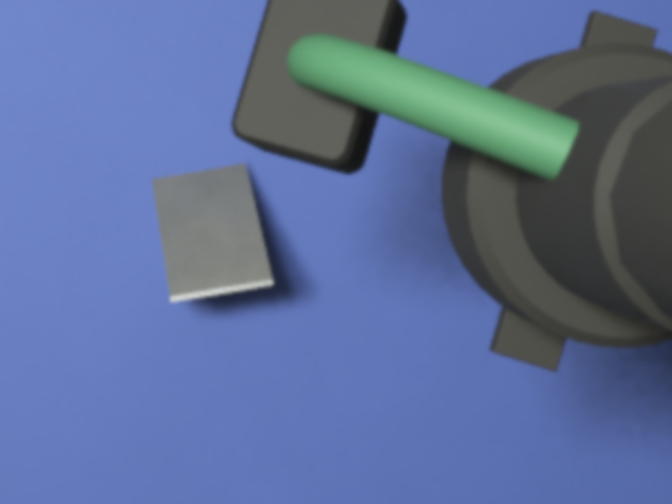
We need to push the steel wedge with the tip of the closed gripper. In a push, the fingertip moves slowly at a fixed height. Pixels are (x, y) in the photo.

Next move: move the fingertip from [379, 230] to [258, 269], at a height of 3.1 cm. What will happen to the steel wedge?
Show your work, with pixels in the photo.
In the photo, it goes mostly left.
The center of mass is at [211, 244].
The push's line passes below the center of mass.
Pushing left, below the center of mass, turns it clockwise.
Answer: It slides, and turns clockwise by about 15° (seen from above).
